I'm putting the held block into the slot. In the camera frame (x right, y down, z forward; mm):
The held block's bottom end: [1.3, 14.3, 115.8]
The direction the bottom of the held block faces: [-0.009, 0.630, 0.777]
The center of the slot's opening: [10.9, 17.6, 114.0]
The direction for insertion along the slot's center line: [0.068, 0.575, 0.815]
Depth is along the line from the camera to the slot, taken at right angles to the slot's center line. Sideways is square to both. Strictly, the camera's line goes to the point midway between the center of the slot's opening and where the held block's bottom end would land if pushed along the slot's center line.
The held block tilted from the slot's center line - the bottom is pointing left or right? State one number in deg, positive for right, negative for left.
-4.5
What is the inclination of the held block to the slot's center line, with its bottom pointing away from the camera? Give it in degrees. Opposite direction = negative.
-3.8
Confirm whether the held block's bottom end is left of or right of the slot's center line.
left
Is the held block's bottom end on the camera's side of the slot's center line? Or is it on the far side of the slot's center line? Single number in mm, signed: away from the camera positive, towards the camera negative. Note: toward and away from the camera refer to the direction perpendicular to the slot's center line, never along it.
3.9
